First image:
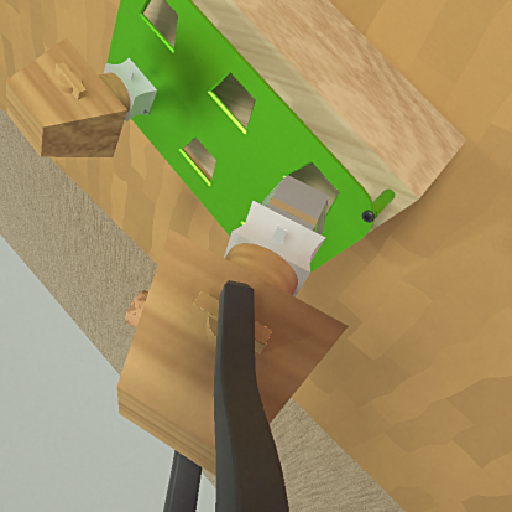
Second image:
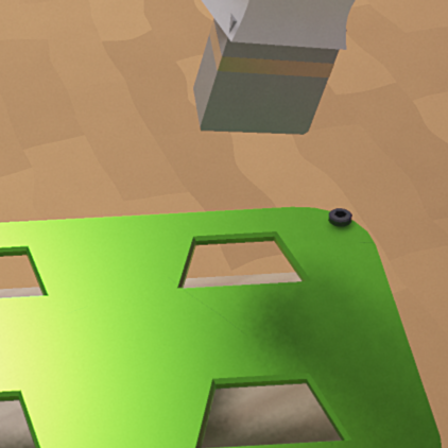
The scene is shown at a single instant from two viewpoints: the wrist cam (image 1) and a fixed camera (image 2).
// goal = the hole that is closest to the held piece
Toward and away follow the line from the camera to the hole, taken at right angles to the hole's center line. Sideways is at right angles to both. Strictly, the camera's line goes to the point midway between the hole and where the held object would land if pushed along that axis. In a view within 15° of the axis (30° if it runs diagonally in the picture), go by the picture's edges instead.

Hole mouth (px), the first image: (313,188)
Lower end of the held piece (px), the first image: (301,198)
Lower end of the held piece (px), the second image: (240,113)
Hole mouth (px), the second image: (239,258)
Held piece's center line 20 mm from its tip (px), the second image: (271,19)
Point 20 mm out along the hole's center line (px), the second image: (241,173)
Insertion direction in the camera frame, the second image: [0.04, 0.78, 0.62]
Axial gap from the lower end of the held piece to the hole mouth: 24.7 mm
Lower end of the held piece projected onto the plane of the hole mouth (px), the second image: (238,218)
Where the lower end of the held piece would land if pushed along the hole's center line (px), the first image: (336,171)
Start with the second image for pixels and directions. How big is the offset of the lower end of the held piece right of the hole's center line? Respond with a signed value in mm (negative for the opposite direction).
-0.4
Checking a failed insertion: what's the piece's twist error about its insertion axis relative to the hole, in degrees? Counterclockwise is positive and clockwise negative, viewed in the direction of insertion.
15°
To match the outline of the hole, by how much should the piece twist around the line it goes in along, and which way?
Clockwise, 15°.
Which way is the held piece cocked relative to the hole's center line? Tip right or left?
Left
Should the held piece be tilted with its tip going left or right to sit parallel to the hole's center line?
Right
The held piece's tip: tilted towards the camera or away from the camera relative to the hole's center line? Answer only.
Towards
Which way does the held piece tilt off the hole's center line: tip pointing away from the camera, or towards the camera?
Towards
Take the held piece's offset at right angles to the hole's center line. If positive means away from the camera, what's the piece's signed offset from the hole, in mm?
+13.3 mm
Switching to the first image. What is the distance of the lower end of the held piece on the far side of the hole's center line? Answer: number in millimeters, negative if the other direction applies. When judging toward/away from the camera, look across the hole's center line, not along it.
-13.3
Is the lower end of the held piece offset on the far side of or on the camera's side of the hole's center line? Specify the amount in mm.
Camera's side, 13.3 mm
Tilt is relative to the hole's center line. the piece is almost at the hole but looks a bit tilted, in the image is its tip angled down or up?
its tip is angled up.
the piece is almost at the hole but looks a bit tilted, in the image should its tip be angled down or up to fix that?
its tip should be angled down.
